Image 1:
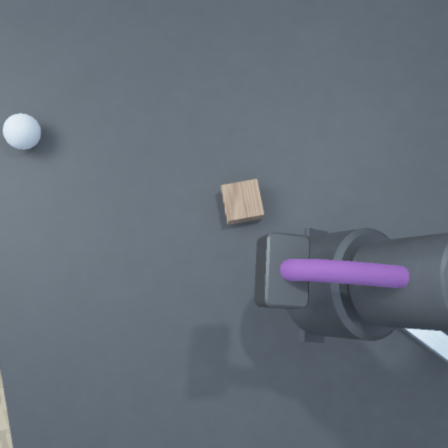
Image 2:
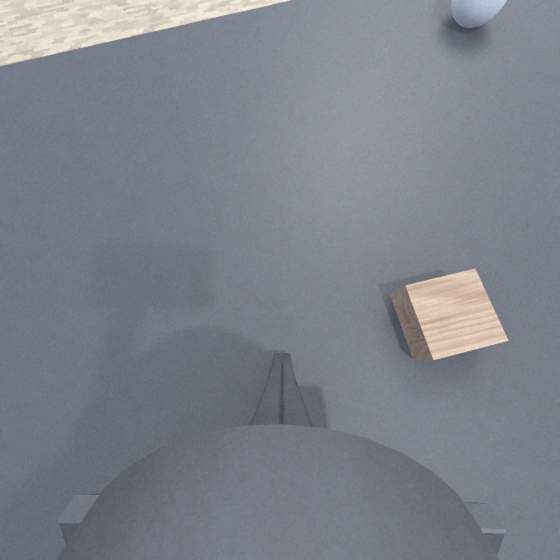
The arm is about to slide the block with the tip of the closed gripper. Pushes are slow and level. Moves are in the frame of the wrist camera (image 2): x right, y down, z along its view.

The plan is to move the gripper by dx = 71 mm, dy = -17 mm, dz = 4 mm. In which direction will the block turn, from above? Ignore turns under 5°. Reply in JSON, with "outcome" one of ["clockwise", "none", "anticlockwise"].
{"outcome": "none"}
